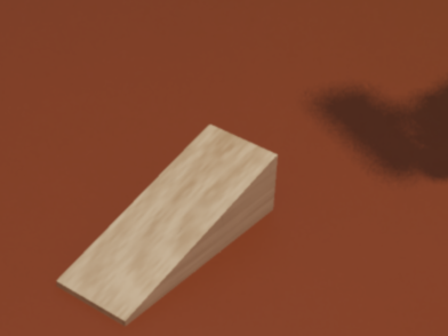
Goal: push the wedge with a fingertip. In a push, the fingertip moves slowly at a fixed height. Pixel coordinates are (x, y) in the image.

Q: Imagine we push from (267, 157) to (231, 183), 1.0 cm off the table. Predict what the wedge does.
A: It slides along with almost no turn.

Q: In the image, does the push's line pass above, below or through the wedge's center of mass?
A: Through it

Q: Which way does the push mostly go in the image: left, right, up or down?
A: left
